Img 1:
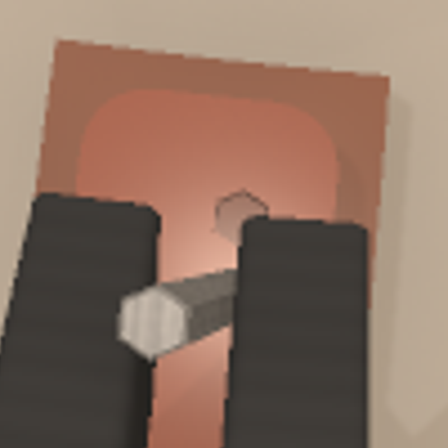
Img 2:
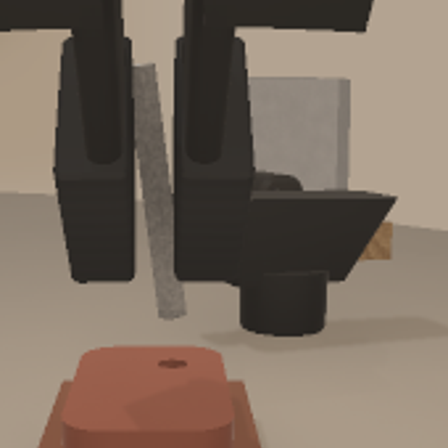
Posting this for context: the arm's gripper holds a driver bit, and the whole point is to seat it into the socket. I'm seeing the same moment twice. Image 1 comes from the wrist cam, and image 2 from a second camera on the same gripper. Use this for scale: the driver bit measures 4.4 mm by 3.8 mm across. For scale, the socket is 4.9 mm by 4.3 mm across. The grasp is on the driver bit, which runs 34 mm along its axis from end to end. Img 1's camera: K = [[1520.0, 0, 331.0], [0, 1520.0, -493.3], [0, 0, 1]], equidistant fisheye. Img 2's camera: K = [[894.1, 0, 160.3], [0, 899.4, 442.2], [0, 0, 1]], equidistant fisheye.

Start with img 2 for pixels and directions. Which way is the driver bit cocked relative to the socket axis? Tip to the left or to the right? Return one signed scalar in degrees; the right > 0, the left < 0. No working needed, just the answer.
7.0
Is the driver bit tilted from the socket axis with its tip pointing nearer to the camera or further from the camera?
Further
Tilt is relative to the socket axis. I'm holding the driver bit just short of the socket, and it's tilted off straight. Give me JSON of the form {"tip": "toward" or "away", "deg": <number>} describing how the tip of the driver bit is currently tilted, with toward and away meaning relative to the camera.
{"tip": "away", "deg": 3.3}
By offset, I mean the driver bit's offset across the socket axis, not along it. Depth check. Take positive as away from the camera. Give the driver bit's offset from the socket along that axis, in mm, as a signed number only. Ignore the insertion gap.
-7
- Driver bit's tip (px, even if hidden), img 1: (233, 295)
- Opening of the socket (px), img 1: (241, 218)
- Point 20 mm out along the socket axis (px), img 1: (242, 205)
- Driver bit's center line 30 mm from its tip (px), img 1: (166, 318)
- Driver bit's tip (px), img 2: (172, 315)
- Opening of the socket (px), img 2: (172, 363)
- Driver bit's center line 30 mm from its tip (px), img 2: (144, 95)
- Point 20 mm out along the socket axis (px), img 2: (172, 227)
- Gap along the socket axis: 9 mm
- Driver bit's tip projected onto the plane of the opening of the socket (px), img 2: (172, 376)
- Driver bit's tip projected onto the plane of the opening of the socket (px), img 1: (234, 294)
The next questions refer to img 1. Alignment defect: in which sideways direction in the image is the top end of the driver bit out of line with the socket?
Left
